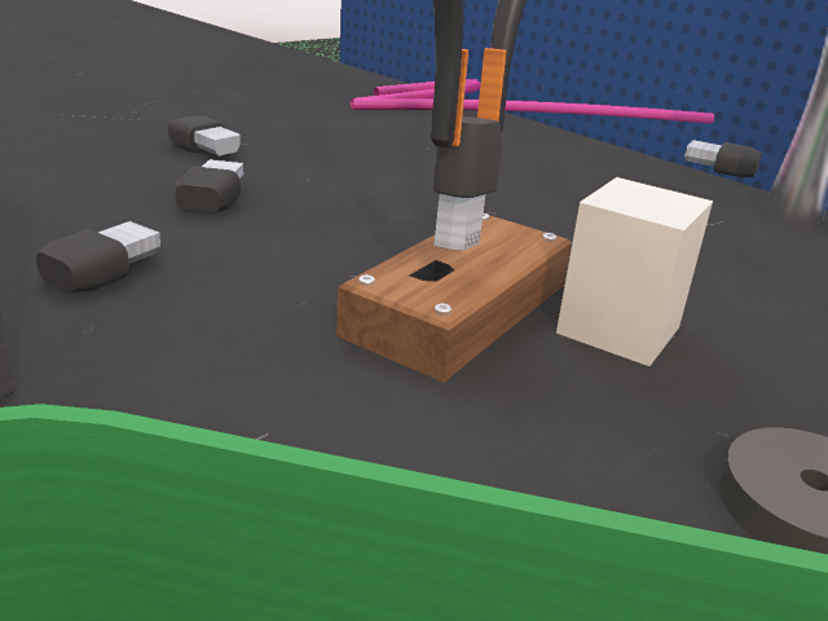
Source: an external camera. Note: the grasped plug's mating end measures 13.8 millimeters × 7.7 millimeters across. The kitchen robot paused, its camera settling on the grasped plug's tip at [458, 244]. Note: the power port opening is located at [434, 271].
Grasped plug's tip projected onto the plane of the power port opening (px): [455, 278]
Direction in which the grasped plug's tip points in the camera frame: [-0.10, 0.94, 0.33]

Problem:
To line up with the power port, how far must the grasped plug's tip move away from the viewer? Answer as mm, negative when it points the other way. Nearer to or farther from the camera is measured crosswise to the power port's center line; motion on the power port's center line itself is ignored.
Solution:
3.1

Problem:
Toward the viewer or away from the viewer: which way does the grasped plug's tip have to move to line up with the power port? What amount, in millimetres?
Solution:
Away, 3.1 mm

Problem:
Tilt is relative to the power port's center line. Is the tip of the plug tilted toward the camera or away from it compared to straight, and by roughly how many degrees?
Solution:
Toward the camera, 8.8°

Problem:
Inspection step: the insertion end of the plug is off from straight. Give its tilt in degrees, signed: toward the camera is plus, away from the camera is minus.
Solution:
8.8°
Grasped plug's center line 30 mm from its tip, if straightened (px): [470, 136]

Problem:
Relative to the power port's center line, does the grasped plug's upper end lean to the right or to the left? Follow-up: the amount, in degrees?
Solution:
Right, 0.9°
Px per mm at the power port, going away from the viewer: 1.5
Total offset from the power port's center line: 6.8 mm
